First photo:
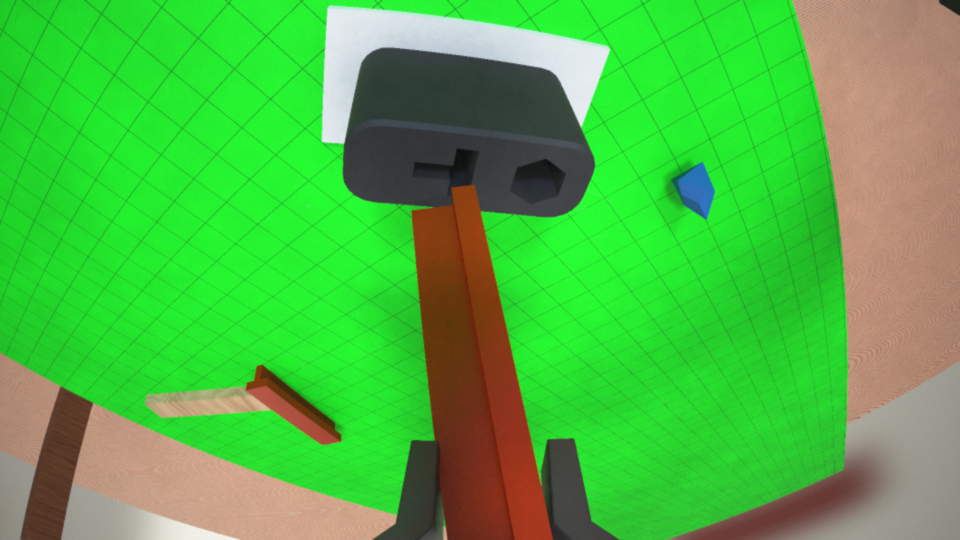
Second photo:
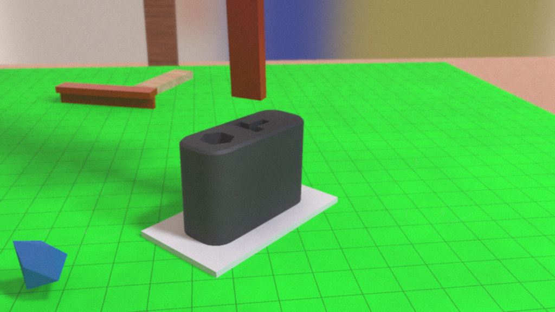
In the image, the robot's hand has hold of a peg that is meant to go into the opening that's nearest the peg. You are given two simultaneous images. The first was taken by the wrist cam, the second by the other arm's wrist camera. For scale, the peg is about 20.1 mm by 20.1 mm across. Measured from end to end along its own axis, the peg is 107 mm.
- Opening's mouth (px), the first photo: (443, 172)
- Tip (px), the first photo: (443, 213)
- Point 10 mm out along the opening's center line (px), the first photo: (444, 190)
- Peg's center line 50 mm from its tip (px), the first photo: (464, 346)
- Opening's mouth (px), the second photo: (255, 124)
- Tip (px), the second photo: (254, 93)
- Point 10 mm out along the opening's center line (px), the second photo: (255, 108)
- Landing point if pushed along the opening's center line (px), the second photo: (254, 123)
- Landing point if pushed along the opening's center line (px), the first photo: (441, 176)
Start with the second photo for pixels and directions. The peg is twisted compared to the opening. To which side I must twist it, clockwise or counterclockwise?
Clockwise
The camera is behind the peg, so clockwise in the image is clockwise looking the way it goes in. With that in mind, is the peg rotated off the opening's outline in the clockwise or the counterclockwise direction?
It's rotated off in the counterclockwise direction.
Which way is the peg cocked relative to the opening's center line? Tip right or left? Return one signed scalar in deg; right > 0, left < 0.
2
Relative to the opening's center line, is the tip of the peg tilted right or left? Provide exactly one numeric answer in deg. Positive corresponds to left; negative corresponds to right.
-2
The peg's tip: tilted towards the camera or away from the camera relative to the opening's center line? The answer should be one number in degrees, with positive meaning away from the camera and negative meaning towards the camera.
3
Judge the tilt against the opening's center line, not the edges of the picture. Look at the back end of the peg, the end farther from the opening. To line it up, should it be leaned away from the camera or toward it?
Away
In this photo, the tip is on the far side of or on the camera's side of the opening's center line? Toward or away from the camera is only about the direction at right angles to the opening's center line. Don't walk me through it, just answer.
Far side
